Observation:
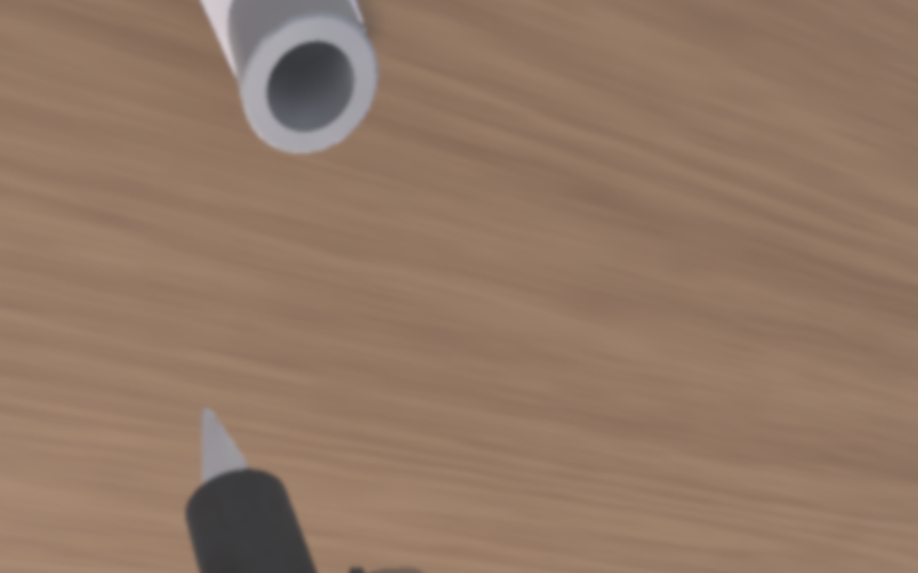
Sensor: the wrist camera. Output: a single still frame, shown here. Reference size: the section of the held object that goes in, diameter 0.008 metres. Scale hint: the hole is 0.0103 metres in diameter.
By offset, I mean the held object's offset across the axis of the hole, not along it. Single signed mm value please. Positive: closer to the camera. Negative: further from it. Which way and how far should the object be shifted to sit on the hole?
32.2
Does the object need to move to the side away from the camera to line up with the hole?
No
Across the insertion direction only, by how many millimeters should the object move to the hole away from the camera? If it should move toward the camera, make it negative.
-32.2 mm
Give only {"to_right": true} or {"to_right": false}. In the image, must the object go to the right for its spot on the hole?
{"to_right": true}
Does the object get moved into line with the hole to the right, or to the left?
right
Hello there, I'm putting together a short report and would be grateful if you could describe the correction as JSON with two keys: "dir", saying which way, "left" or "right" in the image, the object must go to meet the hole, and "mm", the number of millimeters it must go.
{"dir": "right", "mm": 20.4}
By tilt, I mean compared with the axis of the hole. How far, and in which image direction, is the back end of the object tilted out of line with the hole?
7° to the right
